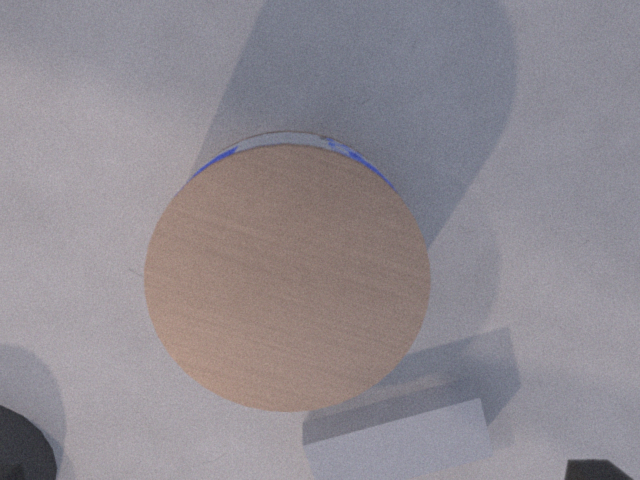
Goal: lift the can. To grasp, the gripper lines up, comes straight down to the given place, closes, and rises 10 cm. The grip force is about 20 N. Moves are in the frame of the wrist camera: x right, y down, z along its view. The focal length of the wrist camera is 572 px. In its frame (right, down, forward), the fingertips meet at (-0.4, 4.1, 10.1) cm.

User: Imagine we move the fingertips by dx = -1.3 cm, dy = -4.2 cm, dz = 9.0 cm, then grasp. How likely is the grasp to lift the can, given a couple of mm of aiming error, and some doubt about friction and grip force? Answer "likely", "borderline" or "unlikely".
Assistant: borderline

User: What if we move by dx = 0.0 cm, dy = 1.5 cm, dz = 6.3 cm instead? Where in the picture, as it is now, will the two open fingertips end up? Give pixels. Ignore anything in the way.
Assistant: (139, 436) and (472, 435)
